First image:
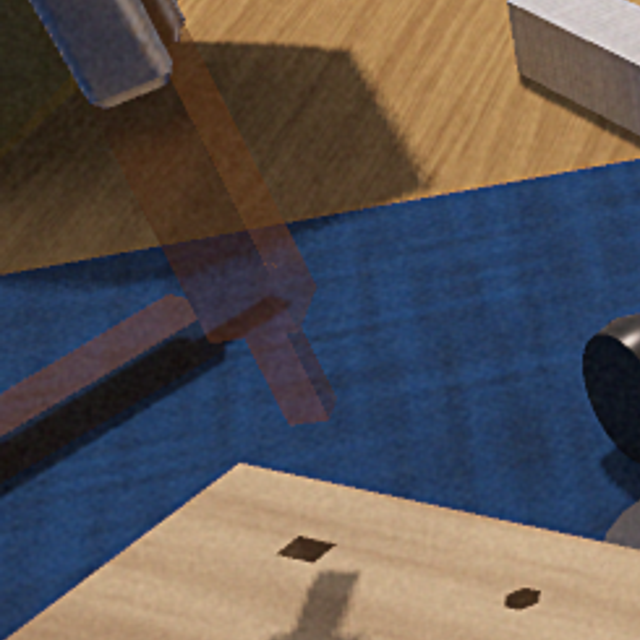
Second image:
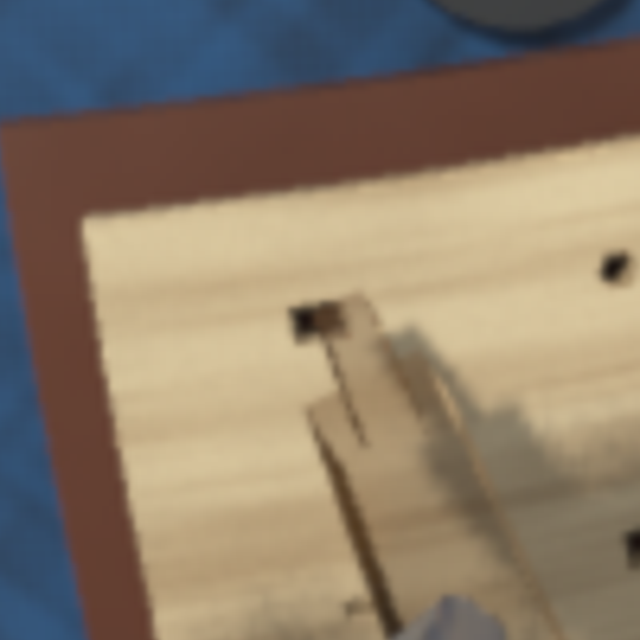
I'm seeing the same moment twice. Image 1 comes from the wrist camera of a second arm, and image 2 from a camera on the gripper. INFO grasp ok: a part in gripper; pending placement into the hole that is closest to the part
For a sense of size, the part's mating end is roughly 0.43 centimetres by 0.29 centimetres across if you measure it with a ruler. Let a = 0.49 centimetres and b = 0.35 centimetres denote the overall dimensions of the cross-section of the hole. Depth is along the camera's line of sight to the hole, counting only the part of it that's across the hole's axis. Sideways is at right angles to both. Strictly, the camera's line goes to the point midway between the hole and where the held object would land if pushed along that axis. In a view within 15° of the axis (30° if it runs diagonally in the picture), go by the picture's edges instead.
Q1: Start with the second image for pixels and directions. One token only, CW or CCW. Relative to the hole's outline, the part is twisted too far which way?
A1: CCW
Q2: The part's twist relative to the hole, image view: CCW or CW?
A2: CCW
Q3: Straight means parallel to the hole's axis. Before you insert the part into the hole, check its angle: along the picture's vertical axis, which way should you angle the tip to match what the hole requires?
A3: Down
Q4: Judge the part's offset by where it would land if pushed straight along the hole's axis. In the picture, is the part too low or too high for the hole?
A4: It's too high in the picture.
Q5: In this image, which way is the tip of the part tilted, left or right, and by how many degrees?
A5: Left, 2 degrees
